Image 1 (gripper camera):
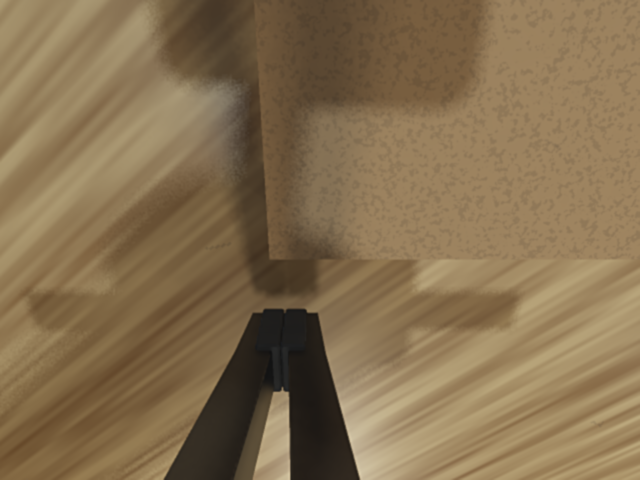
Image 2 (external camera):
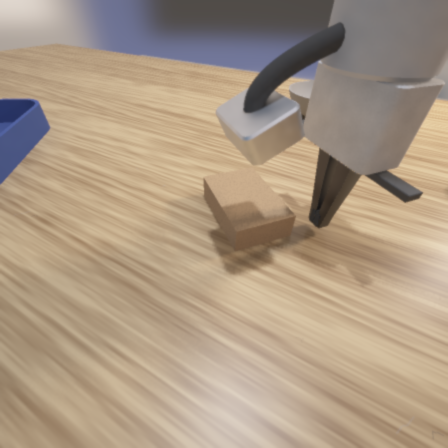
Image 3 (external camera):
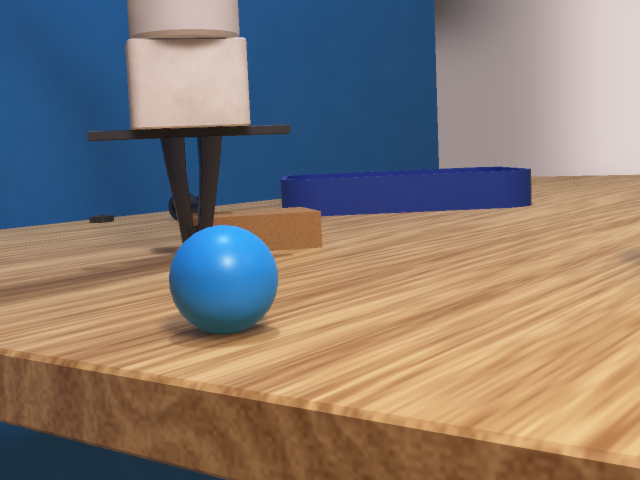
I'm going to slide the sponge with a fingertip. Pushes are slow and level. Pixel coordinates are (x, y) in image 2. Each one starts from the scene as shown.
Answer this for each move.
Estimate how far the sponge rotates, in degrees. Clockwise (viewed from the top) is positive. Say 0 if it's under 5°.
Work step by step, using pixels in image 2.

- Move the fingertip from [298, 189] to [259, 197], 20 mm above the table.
Center of mass: [244, 204]
Looking along the push, its line passes 1 mm left of the center of mass.
That leaves almost no lever to turn it.
Answer: 0

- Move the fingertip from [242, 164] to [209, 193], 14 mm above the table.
Center of mass: [244, 204]
Looking along the push, its line passes 42 mm right of the center of mass.
Pushing on the right turns it counterclockwise.
Answer: -25

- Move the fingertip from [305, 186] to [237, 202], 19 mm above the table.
Center of mass: [244, 204]
The line of the push goes through the center of mass.
That leaves almost no lever to turn it.
Answer: 0

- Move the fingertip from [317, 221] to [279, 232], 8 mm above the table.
Center of mass: [244, 204]
Looking along the push, its line passes 47 mm left of the center of mass.
Pushing on the left turns it clockwise.
Answer: 16

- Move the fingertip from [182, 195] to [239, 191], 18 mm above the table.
Center of mass: [244, 204]
Looking along the push, its line passes 17 mm left of the center of mass.
Pushing on the left turns it clockwise.
Answer: 23

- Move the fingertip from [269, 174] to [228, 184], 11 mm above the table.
Center of mass: [244, 204]
Looking along the push, its line passes 44 mm right of the center of mass.
Pushing on the right turns it counterclockwise.
Answer: -29

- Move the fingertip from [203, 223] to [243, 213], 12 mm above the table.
Center of mass: [244, 204]
Looking along the push, its line passes 12 mm right of the center of mass.
Pushing on the right turns it counterclockwise.
Answer: -13
